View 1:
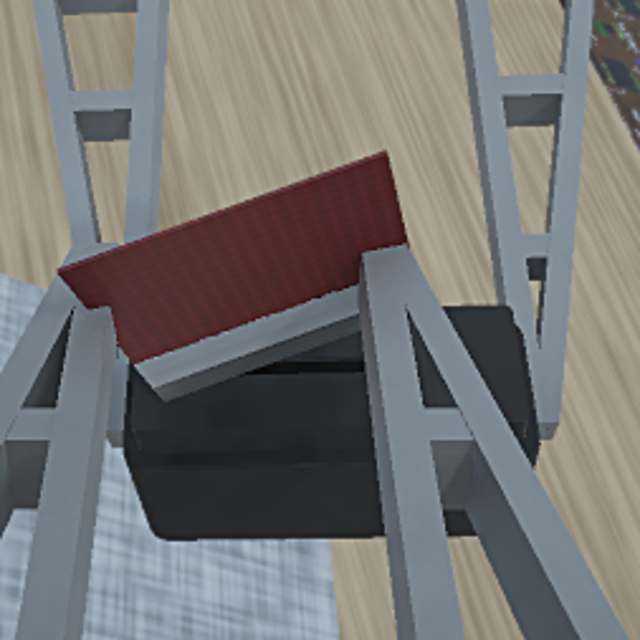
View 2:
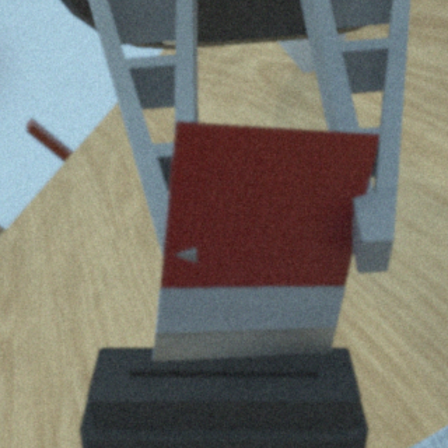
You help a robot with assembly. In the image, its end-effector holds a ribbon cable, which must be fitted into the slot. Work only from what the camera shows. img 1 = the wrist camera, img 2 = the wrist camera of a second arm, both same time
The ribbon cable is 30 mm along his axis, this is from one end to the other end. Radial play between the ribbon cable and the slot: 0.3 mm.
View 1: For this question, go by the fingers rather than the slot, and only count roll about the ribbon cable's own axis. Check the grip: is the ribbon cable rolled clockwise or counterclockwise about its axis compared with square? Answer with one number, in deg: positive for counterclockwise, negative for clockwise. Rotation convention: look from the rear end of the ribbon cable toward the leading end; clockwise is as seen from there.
16.1
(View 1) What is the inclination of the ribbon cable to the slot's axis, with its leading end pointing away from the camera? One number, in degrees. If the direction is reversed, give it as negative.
6.8
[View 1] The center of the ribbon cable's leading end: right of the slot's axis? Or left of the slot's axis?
left
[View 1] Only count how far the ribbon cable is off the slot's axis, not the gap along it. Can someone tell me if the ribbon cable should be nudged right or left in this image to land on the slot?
It should be nudged right.
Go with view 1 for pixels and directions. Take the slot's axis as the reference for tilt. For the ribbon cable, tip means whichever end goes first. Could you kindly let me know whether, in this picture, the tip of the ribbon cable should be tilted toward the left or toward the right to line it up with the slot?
The tip should be tilted toward the left.
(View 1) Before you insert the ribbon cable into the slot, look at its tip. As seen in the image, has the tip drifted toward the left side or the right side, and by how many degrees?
The right side, 7.5 degrees
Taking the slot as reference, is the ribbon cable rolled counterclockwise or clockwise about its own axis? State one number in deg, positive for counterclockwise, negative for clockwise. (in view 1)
15.7
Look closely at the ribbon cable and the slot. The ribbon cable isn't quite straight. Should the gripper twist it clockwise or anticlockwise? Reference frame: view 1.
clockwise
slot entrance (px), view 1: (325, 365)
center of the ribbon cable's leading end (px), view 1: (293, 351)
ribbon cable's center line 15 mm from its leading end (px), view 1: (261, 289)
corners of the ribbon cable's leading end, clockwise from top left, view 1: (168, 394), (416, 303), (418, 309), (169, 400)
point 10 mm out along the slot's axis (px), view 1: (322, 312)
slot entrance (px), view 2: (223, 372)
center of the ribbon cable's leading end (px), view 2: (245, 355)
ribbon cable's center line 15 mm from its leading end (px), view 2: (262, 249)
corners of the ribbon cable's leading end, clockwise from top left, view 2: (156, 358), (326, 350), (327, 352), (157, 360)
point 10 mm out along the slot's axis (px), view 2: (223, 310)
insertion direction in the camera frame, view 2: [0.00, 0.84, 0.54]
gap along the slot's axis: 2.9 mm
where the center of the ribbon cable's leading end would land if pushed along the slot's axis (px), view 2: (245, 372)
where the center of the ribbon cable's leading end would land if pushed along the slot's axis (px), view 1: (294, 366)
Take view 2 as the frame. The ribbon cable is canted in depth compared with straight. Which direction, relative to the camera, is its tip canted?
Toward the camera
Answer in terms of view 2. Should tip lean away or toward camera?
away
